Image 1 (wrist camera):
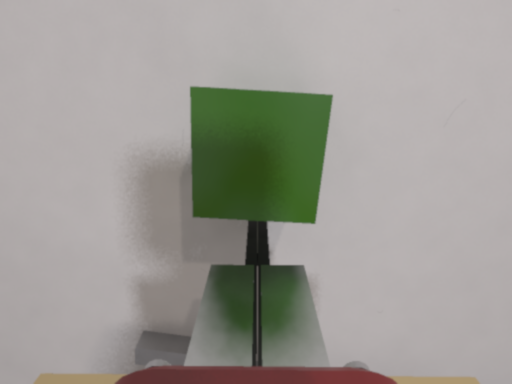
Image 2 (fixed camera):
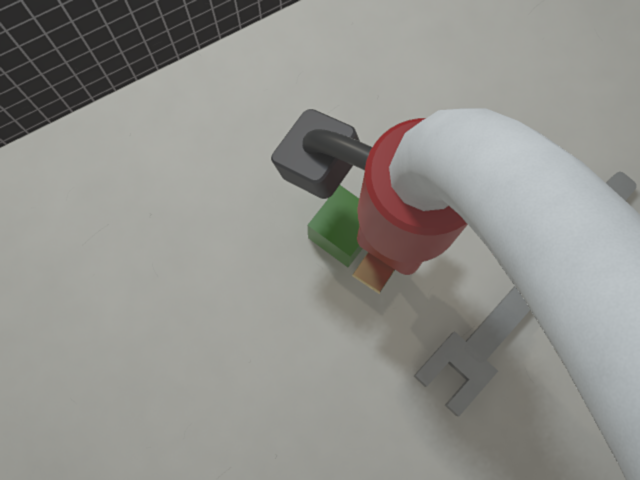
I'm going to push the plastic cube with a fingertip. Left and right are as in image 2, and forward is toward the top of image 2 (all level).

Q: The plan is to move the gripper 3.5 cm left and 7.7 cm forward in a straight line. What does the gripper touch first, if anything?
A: The plastic cube
